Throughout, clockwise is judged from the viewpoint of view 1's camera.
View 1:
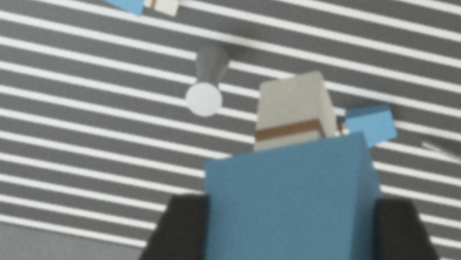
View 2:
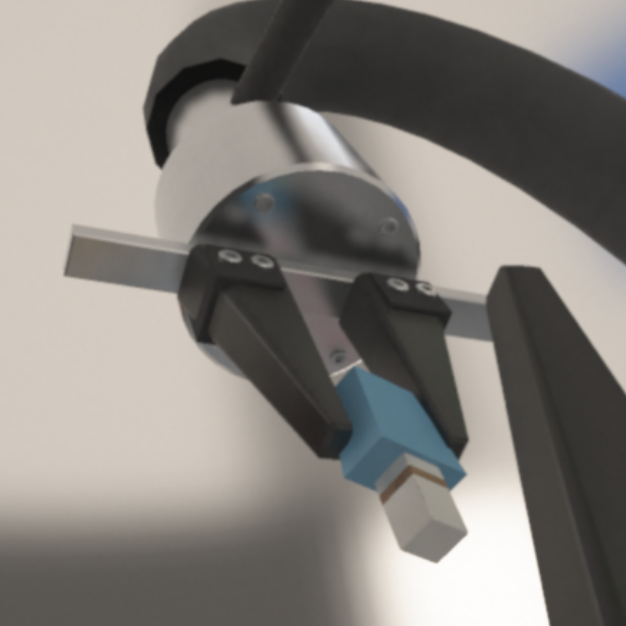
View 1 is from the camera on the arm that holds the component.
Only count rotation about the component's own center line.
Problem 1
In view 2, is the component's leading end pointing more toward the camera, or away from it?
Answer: toward

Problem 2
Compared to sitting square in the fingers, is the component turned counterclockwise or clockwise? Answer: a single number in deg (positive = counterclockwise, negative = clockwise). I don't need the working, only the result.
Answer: 18

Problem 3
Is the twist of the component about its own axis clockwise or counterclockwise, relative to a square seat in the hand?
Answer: counterclockwise
